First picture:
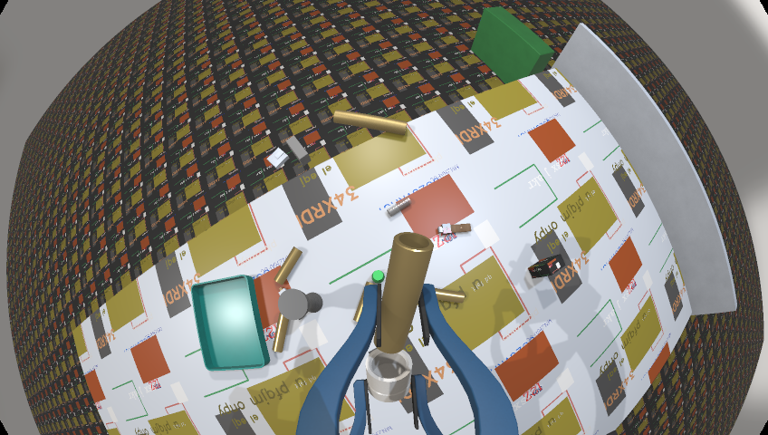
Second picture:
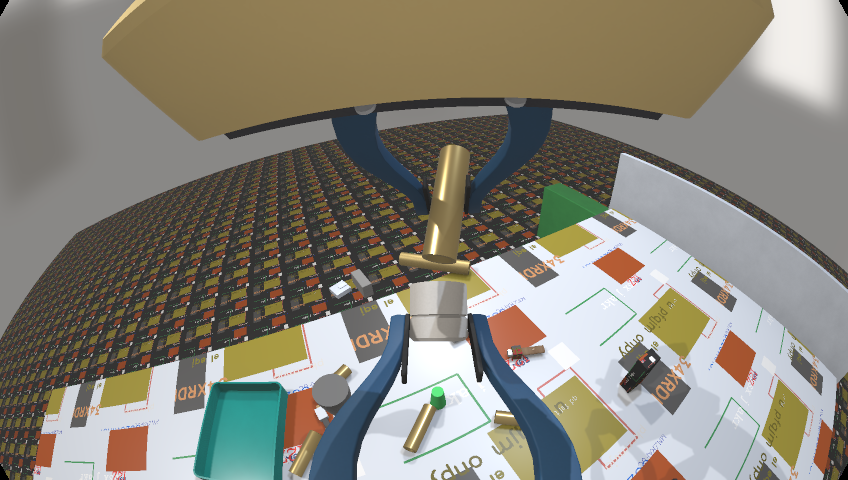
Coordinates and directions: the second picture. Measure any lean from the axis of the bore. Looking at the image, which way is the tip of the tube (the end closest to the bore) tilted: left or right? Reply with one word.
left
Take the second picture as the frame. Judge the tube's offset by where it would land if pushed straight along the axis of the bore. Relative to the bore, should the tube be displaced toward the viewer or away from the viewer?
Toward the viewer
